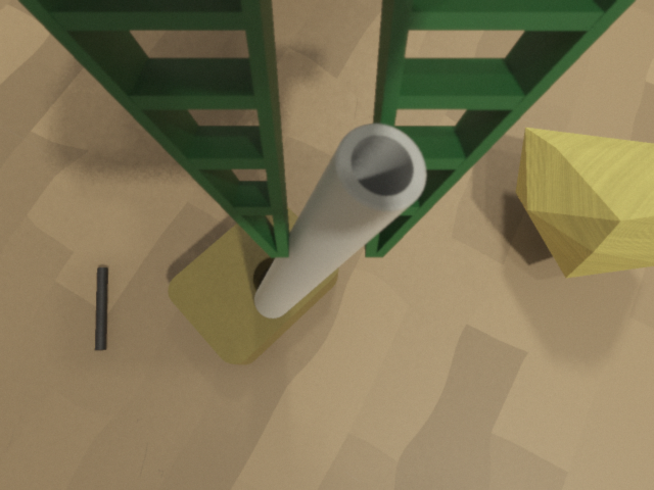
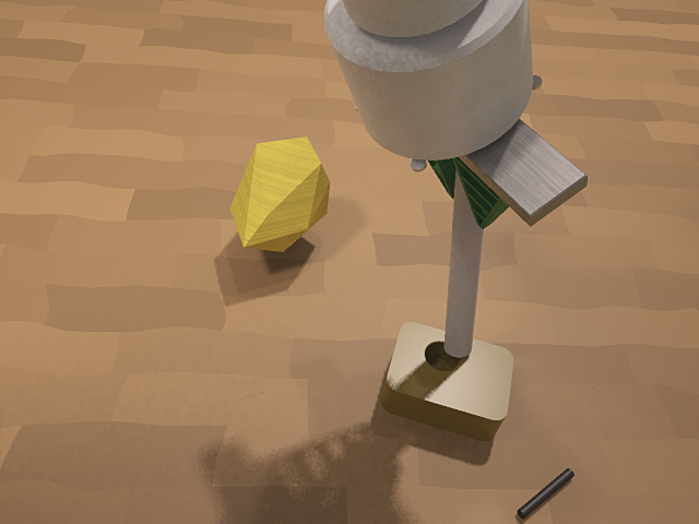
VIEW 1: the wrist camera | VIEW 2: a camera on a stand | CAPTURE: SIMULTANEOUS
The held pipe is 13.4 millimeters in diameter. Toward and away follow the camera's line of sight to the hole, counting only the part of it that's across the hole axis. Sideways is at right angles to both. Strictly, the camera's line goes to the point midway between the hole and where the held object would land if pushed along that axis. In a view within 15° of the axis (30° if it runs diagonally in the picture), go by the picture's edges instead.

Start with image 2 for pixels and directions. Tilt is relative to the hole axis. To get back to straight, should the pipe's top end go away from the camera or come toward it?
Toward
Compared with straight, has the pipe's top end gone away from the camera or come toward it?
Away
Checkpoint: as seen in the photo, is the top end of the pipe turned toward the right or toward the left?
left
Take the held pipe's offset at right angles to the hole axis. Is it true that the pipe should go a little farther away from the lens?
No
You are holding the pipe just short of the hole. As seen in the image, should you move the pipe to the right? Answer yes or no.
No
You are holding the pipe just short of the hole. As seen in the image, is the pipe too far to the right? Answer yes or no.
Yes
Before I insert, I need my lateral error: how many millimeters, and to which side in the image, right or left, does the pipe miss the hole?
5.5 mm, right
